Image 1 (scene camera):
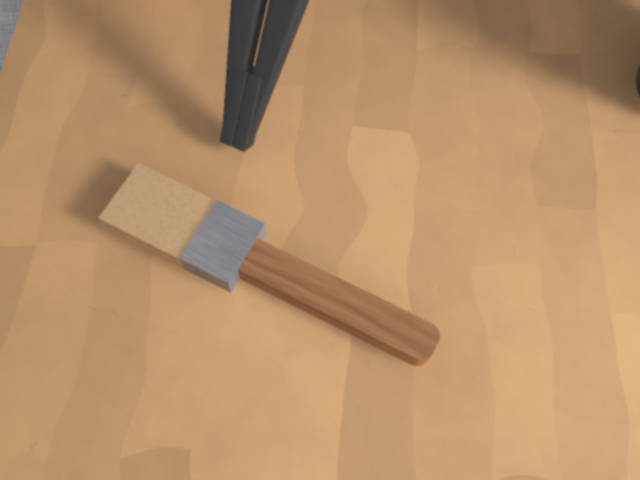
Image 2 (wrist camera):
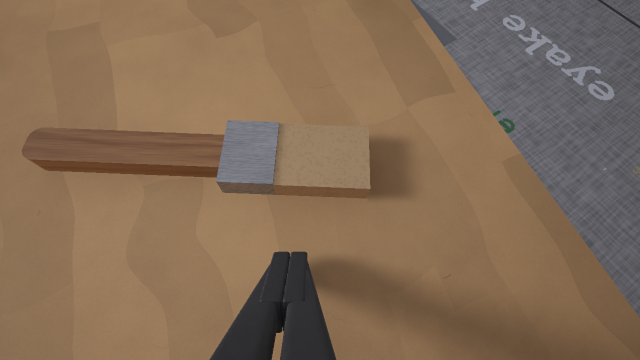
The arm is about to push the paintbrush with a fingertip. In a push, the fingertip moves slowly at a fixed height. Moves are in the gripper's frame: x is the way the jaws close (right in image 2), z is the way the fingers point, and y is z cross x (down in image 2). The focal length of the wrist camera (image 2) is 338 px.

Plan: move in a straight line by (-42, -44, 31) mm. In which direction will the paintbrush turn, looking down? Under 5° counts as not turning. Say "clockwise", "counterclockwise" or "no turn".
no turn

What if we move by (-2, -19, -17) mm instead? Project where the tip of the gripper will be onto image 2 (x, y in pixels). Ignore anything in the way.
(282, 236)

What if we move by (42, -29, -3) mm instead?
(392, 201)
